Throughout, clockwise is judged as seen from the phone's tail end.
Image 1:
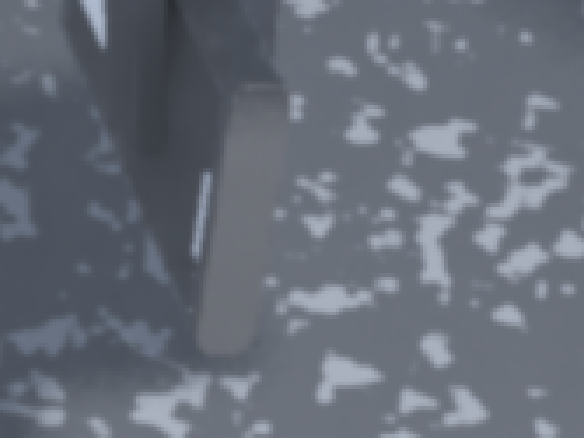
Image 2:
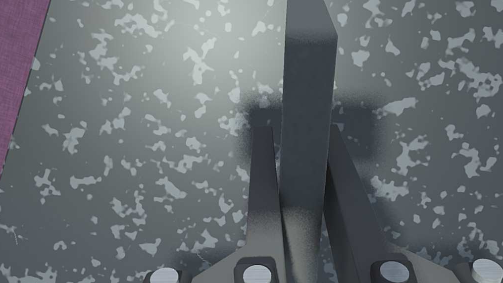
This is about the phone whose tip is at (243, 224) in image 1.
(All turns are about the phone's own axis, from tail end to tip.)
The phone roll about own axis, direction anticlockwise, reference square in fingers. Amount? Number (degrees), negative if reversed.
+5
